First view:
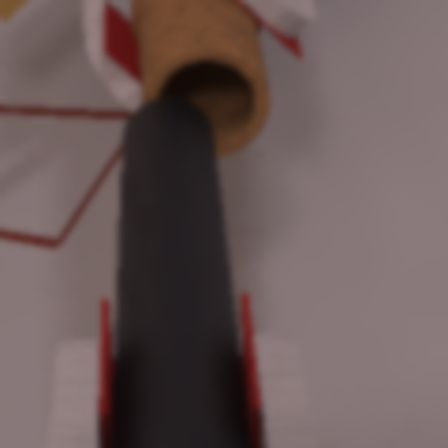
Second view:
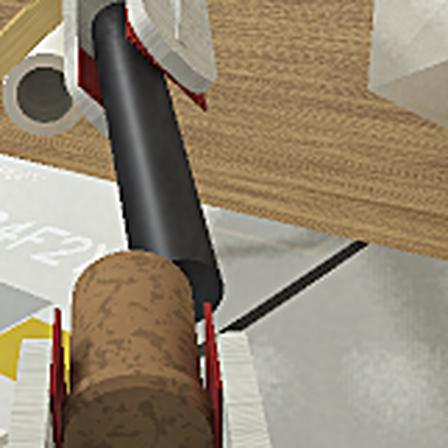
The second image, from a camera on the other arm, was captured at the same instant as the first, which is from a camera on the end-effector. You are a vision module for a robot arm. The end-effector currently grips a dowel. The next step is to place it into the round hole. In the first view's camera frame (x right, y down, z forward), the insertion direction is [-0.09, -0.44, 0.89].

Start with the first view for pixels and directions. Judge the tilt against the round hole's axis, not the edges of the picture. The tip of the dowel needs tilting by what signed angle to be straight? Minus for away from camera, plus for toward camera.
+8°
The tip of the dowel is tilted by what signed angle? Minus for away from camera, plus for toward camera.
-8°
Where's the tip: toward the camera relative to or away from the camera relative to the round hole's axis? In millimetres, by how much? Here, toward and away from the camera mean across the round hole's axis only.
away, 4.8 mm
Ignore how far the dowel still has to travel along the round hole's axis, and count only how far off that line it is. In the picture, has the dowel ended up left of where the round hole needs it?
Yes
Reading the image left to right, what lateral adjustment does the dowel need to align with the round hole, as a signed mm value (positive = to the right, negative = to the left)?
+5.9 mm
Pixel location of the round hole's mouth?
(206, 104)
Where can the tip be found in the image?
(168, 140)
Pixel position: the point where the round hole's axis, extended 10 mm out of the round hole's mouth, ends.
(210, 138)
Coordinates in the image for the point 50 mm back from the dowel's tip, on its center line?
(175, 299)
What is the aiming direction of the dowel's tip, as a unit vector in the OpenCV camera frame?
[-0.08, -0.32, 0.95]
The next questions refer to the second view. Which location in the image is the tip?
(181, 294)
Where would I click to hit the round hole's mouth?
(132, 300)
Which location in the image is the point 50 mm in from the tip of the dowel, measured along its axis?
(143, 128)
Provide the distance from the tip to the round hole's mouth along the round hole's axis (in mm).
1.0 mm
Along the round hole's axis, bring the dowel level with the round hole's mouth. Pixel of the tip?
(181, 297)
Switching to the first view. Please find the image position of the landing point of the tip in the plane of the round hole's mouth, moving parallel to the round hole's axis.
(168, 137)
